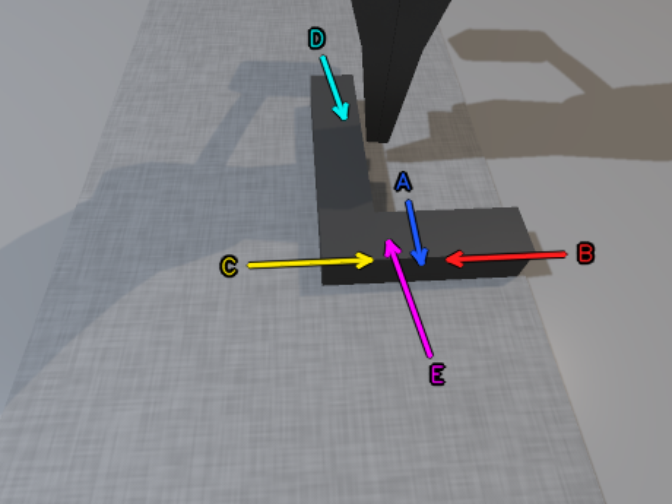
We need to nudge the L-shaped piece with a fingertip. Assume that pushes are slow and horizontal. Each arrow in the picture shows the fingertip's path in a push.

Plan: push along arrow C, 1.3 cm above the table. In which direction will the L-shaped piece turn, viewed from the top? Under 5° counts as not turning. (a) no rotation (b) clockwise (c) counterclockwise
c
